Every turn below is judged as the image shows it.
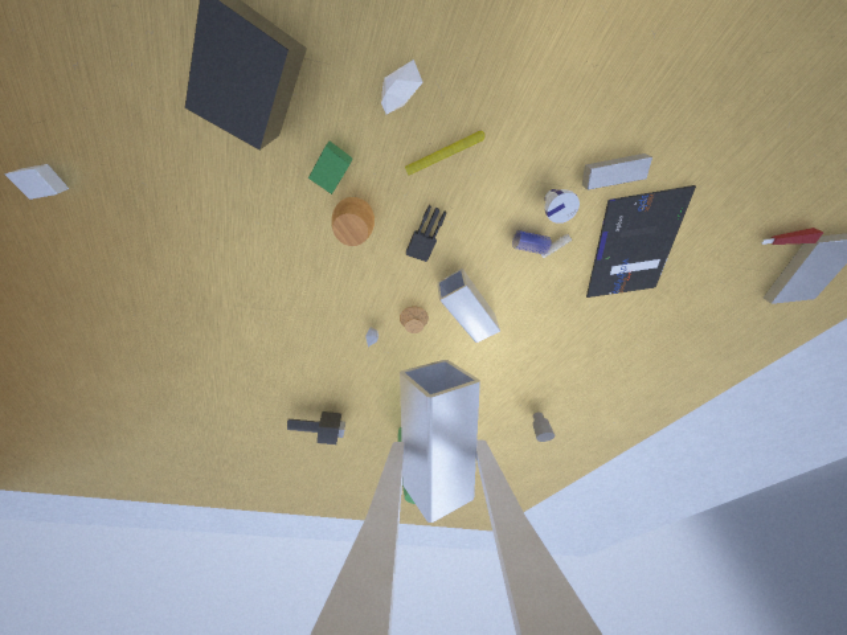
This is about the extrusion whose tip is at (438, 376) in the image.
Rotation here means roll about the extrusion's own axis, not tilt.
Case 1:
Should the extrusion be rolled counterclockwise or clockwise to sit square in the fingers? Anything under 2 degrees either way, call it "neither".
Clockwise
